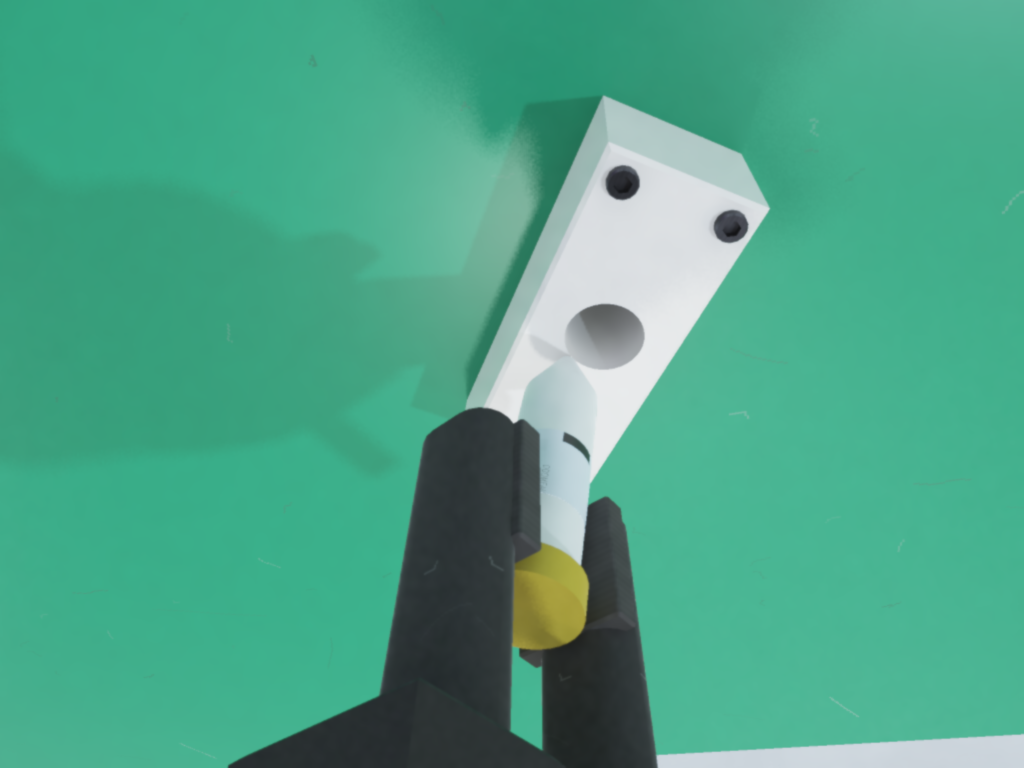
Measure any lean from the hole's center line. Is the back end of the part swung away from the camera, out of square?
No

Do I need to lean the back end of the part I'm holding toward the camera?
No.

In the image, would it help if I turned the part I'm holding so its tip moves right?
No

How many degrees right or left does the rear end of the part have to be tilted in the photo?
5° right.

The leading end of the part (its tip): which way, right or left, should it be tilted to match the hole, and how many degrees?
Left, 5°

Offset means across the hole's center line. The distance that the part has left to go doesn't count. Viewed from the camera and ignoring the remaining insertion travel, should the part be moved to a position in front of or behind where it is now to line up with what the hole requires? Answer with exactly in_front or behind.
in_front

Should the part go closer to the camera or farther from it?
Closer

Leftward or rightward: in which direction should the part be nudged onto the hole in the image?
Rightward

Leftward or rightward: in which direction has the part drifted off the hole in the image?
Leftward
